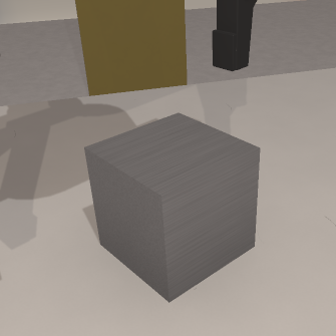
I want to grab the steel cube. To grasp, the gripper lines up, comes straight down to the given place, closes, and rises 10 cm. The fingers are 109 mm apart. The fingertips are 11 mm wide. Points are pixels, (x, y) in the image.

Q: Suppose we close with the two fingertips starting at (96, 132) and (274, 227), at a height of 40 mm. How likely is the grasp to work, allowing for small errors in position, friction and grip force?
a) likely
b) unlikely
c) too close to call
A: a
